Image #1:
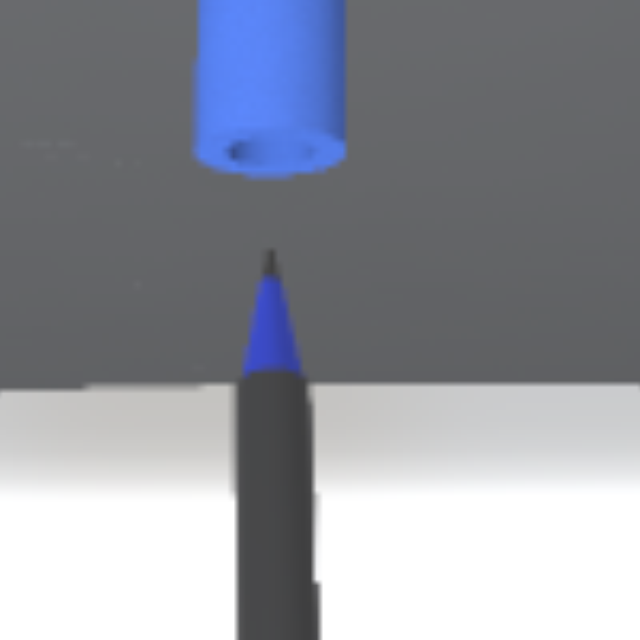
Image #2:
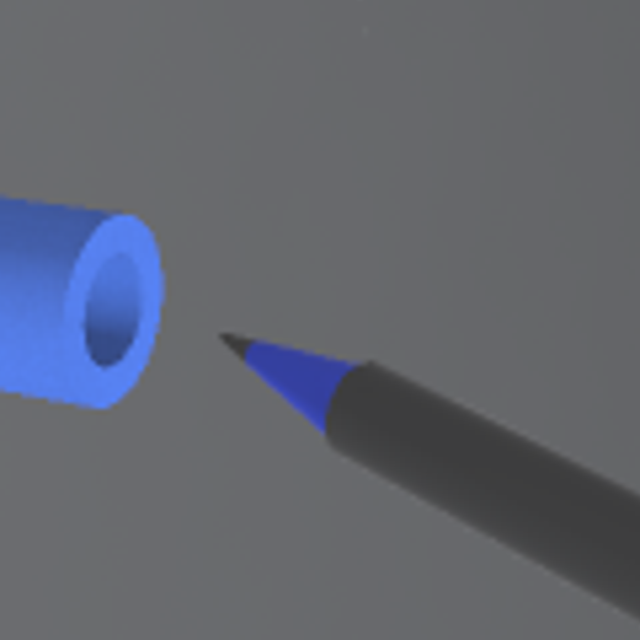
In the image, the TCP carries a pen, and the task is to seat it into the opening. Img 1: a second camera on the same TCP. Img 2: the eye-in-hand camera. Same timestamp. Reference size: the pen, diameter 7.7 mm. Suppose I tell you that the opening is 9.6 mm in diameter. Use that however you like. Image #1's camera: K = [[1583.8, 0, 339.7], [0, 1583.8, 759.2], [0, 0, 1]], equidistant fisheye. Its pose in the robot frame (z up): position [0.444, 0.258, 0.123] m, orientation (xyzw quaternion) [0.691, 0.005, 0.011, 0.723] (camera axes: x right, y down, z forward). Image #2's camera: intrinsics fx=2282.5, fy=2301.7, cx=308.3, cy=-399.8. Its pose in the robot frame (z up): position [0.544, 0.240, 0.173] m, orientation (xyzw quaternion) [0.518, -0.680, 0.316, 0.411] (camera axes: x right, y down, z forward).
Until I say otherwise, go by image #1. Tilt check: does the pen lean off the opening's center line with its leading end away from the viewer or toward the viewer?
Away
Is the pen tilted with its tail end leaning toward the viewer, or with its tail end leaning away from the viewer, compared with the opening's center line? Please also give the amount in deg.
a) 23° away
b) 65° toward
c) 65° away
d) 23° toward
d
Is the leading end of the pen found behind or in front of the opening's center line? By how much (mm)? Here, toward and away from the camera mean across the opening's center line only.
In front, 1.1 mm
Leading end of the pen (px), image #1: (270, 251)
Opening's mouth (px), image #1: (271, 152)
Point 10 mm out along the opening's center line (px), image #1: (270, 238)
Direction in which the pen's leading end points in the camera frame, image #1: [-0.04, -0.94, 0.35]
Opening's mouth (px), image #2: (113, 310)
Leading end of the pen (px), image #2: (223, 337)
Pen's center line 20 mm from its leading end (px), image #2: (380, 419)
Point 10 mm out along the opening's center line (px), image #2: (212, 326)
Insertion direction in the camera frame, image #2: [-0.89, 0.01, 0.46]
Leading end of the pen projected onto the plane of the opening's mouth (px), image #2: (107, 317)
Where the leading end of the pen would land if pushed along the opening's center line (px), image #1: (270, 148)
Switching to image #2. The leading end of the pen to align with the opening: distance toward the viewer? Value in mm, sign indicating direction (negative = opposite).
-0.9
